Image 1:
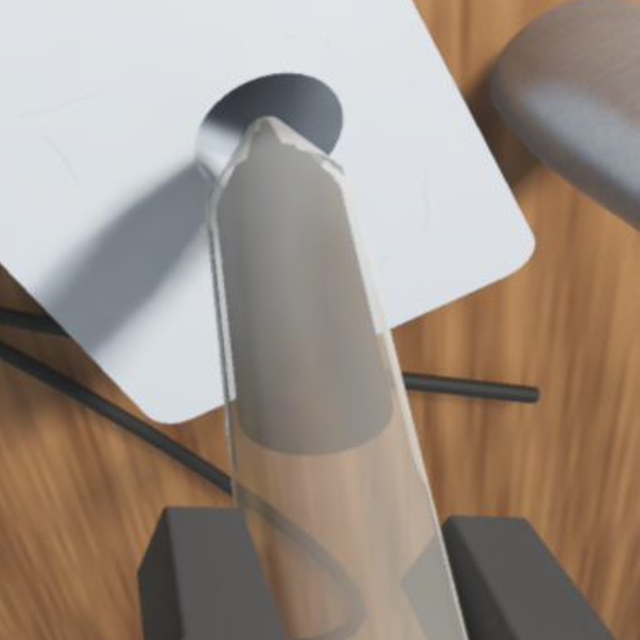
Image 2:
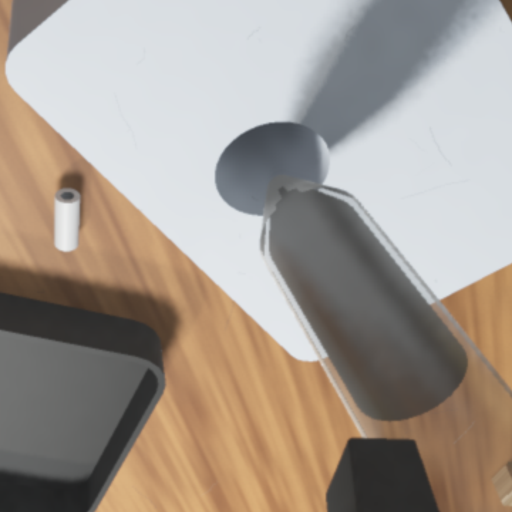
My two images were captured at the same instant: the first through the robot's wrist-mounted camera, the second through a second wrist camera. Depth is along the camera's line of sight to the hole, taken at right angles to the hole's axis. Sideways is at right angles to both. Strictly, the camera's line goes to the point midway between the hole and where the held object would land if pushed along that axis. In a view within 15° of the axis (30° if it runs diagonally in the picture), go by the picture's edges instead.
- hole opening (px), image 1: (267, 136)
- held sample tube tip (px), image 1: (265, 129)
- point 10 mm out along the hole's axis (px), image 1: (283, 168)
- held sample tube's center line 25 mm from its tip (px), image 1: (281, 227)
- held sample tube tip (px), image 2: (279, 185)
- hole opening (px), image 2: (271, 170)
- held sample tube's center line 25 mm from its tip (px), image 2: (323, 250)
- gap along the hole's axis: 2 mm
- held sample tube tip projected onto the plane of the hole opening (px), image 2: (277, 180)
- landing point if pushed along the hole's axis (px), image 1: (262, 123)
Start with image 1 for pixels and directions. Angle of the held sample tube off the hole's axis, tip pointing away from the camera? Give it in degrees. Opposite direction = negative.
-1
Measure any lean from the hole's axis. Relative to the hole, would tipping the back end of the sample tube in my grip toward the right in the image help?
Yes
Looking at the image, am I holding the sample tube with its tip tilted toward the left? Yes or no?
No
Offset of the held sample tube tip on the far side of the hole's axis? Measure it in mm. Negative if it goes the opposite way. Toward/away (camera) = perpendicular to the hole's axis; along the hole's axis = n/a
-3
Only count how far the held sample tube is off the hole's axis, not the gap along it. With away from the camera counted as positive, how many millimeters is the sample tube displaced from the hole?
-3 mm
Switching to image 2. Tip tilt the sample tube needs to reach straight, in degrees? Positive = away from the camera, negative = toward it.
-3°
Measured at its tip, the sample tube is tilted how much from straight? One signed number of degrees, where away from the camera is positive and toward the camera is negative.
+3°
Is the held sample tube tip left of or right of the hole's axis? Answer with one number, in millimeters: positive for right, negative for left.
1
